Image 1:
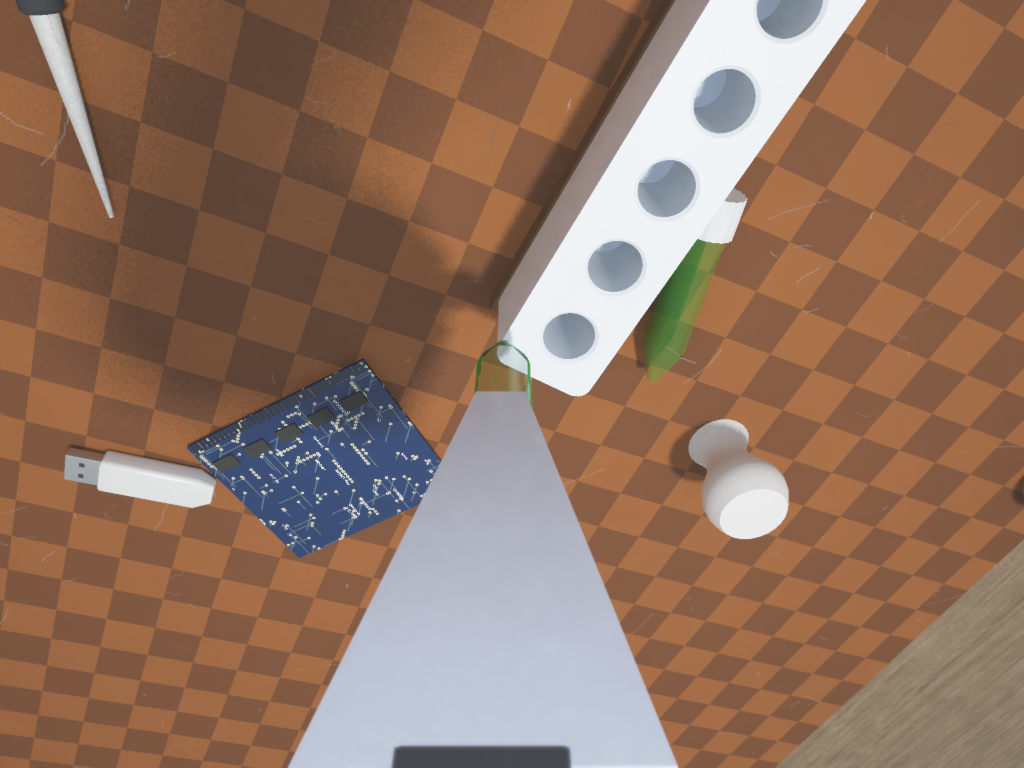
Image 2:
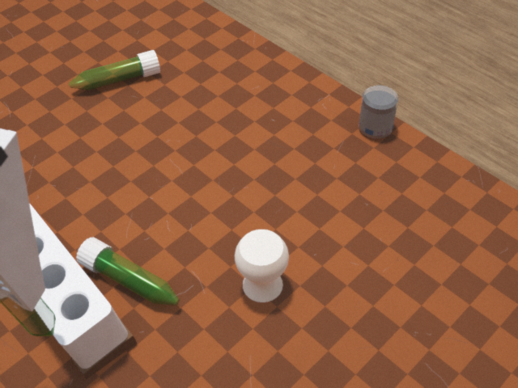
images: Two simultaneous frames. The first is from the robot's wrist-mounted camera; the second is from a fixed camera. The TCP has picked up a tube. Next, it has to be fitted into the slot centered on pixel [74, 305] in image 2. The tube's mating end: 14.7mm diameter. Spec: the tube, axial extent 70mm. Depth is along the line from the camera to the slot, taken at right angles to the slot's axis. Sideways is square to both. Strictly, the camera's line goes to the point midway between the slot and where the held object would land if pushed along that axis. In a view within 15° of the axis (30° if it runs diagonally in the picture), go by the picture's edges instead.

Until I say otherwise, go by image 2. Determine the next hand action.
Move the tube 17 mm to the right and 8 mm further from the camera. Then guide it straight in.
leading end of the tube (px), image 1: [504, 345]
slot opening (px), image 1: [569, 338]
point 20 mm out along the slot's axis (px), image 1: [574, 373]
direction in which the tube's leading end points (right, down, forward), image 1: [0.00, -0.53, 0.85]
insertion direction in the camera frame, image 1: [0.00, -0.53, 0.85]
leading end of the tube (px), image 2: [50, 332]
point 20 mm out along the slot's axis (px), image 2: [61, 288]
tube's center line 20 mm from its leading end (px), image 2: [35, 316]
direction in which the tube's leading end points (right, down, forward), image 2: [0.10, 0.58, 0.81]
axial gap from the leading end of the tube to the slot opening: 6 mm
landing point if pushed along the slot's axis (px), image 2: [54, 337]
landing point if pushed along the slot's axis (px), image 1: [504, 336]
